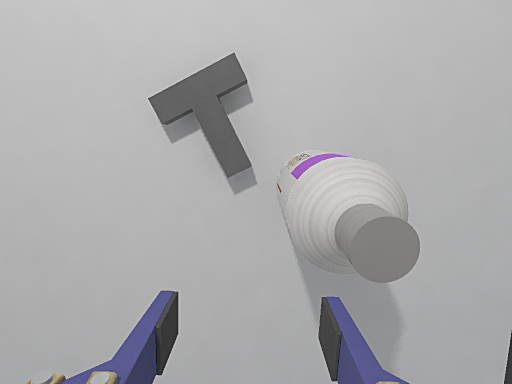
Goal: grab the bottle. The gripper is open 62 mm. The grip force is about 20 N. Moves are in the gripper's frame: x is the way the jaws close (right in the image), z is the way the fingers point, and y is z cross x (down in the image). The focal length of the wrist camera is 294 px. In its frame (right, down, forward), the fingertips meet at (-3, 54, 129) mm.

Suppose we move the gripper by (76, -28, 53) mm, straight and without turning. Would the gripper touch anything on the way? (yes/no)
yes

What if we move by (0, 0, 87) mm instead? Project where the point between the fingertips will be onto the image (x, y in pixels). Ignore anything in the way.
(252, 244)

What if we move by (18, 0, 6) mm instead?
(288, 308)

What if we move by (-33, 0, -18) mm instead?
(162, 338)

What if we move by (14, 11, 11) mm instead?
(278, 323)

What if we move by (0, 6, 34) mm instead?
(250, 288)

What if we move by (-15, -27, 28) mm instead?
(223, 233)
